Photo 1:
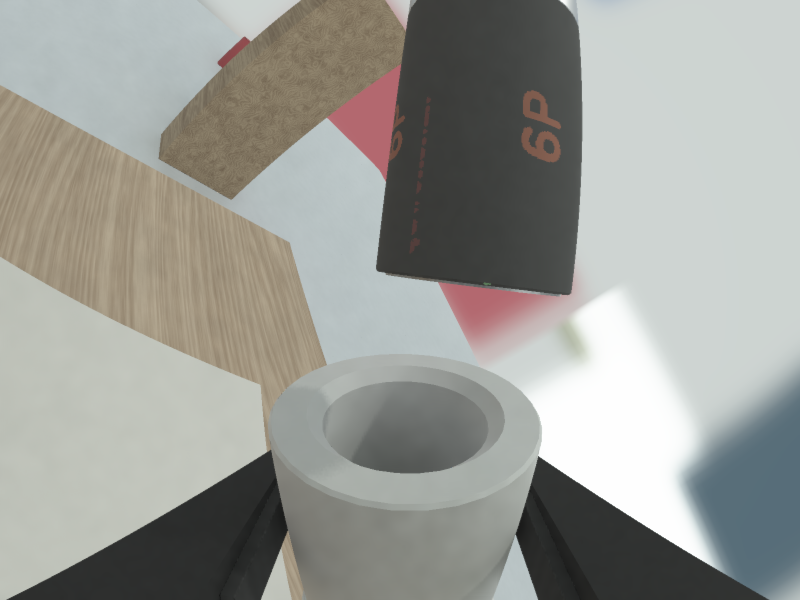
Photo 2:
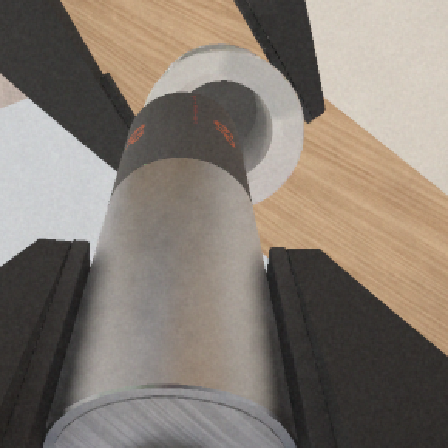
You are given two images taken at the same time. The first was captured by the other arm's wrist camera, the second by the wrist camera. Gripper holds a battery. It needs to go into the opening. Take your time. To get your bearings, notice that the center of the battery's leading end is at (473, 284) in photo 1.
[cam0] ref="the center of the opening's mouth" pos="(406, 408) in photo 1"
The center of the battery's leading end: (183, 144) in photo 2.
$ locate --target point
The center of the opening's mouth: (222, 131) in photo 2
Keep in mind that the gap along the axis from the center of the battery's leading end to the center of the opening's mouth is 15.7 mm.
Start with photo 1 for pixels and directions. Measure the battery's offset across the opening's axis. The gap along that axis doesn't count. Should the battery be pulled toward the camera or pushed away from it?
pushed
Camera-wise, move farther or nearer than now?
Farther
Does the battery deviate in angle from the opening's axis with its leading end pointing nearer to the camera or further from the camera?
nearer
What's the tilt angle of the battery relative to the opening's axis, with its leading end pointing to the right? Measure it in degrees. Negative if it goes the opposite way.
-4
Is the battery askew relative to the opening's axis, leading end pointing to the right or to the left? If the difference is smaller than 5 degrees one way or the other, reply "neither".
neither
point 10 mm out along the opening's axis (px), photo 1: (408, 327)
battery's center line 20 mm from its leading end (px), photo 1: (490, 87)
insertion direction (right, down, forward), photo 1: [-0.02, 0.96, 0.28]
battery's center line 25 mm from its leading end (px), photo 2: (180, 216)
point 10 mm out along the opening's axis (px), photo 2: (224, 139)
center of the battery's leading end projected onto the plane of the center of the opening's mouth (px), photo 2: (186, 131)
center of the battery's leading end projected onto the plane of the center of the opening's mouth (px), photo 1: (459, 425)
